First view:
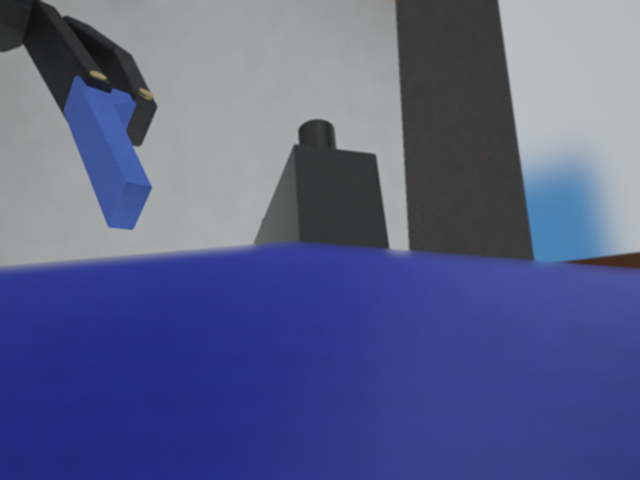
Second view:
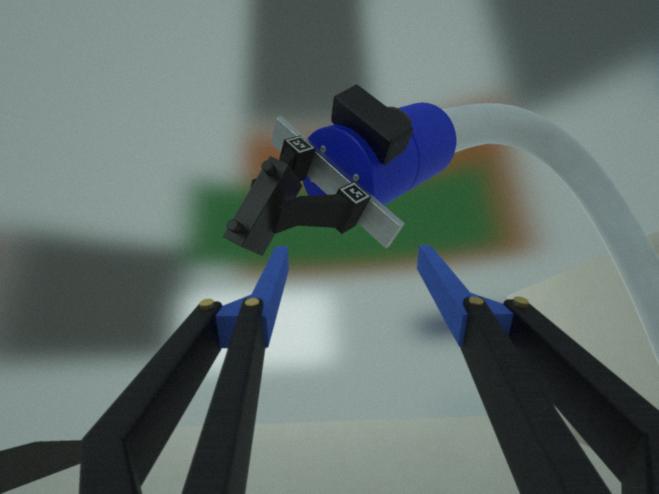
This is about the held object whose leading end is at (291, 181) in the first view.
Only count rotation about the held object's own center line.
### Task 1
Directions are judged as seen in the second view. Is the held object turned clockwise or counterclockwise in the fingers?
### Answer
Counterclockwise
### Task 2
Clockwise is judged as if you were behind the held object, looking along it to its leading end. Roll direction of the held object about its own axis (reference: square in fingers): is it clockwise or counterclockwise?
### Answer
Clockwise
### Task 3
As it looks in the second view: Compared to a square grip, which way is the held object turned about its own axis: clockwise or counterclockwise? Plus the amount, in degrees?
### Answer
Counterclockwise, 17 deg
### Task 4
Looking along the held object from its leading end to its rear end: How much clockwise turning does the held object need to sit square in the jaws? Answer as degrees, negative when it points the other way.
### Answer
17
